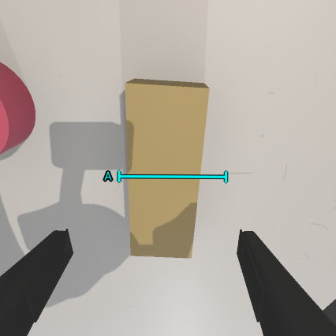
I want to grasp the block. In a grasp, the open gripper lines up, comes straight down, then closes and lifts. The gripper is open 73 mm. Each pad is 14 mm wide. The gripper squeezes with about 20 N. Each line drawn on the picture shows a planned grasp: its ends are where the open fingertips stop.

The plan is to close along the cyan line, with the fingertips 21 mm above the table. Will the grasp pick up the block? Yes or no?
Yes
